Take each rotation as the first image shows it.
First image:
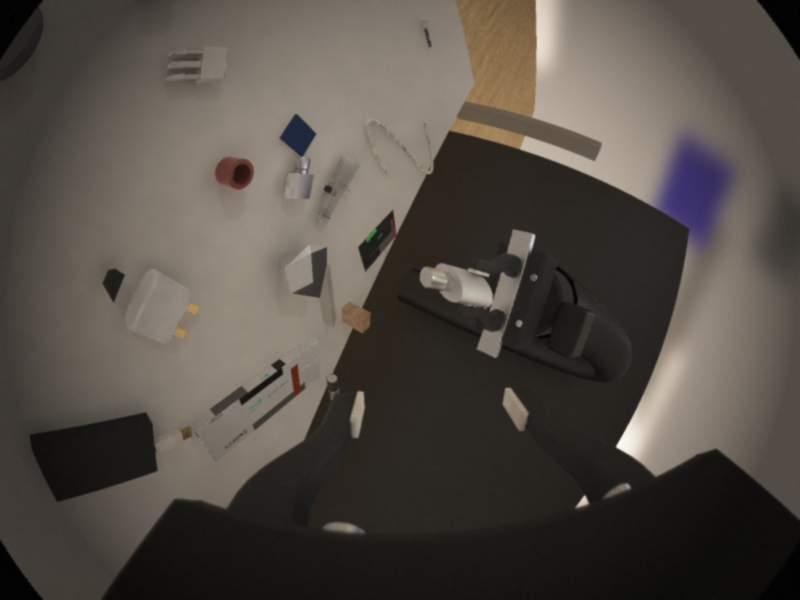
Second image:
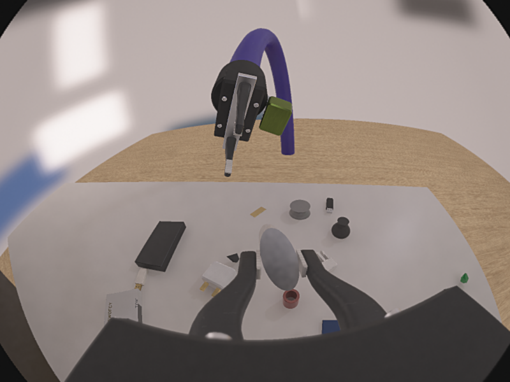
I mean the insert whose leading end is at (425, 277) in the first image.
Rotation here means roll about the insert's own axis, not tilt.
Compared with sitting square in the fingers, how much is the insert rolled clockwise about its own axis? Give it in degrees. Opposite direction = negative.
20

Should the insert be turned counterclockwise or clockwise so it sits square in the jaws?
counterclockwise
